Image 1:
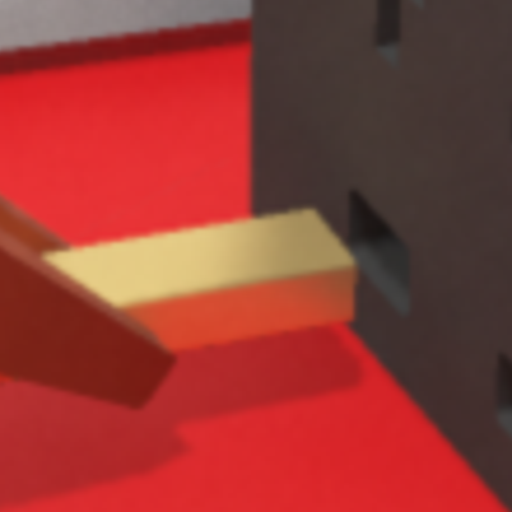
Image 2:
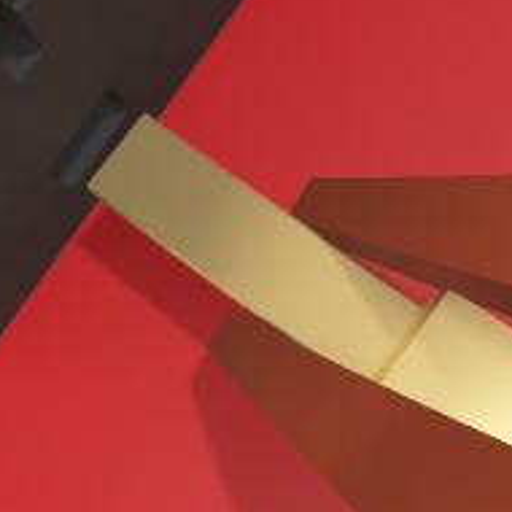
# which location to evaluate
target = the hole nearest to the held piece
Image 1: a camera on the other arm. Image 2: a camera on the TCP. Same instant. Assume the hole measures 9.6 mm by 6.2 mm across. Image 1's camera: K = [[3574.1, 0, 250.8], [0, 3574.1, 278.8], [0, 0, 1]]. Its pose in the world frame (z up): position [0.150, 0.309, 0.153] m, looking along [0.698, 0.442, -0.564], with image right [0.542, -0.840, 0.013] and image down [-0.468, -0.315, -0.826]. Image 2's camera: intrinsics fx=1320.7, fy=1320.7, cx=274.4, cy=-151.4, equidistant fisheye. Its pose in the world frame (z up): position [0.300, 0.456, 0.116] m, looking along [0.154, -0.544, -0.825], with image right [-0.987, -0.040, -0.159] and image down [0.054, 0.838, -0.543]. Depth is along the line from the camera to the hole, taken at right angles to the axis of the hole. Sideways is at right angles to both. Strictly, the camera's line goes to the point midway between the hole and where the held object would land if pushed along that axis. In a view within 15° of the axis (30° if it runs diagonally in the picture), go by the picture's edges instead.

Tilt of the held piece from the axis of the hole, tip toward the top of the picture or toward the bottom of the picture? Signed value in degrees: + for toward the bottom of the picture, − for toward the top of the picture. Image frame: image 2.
-4
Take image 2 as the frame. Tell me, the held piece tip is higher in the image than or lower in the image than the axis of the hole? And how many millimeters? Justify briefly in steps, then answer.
Tip at (124, 158), hole at (89, 139)
Gap along the axis ≈ 3.9 mm
Pushed straight in, it lands at (90, 136)
Its miss has a component of 2.8 px toward the top of the picture
Scale that way ≈ 11.17 px/mm
Offset = 2.8 / 11.17 = 0.3 mm
Answer: Higher, 0.3 mm
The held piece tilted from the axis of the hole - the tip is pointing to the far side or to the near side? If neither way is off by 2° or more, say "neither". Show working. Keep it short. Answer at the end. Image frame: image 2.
If it were straight, the held piece would be seen about 66° from end-on
It's seen about 63° from end-on
Its rear end leans 66 - 63 = 3° to the near side, so its tip points to the far side
Answer: Far side
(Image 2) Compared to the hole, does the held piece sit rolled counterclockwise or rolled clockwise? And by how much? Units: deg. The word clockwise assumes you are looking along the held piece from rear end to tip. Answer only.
Counterclockwise, 3°
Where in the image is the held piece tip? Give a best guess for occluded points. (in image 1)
(331, 264)
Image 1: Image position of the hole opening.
(378, 251)
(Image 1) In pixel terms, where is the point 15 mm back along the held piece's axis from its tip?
(134, 298)
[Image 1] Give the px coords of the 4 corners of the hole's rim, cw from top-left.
(349, 182), (411, 250), (408, 321), (347, 253)
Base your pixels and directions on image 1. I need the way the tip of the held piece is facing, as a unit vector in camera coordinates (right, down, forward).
[0.93, -0.16, 0.33]
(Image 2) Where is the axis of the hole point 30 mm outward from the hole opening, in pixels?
(376, 314)
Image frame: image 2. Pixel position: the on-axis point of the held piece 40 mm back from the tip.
(505, 424)
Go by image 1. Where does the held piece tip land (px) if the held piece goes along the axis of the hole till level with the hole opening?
(380, 251)
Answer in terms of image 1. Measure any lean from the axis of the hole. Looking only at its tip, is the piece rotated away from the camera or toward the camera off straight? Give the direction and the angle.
Toward the camera, 2°
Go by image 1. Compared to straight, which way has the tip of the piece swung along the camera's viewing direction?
Toward the camera
